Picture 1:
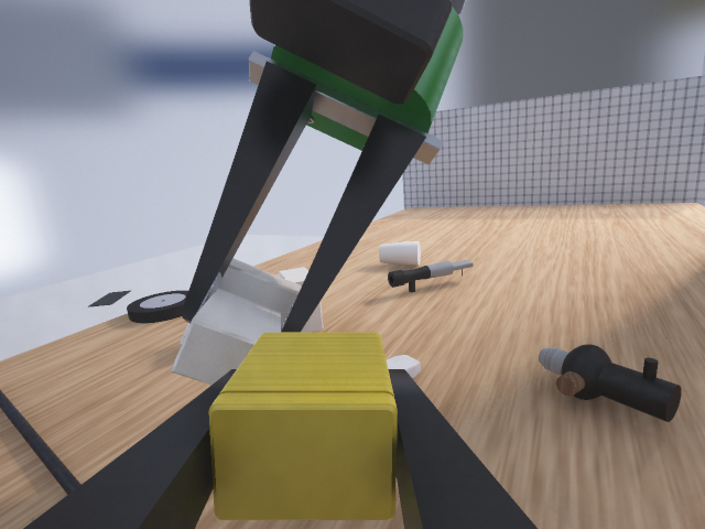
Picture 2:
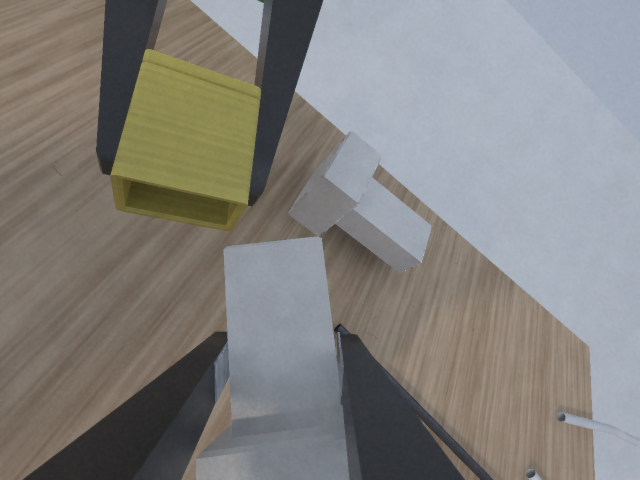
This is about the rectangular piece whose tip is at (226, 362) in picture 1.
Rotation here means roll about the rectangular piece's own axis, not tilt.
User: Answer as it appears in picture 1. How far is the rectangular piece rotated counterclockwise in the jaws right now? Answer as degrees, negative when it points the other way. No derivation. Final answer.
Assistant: 0
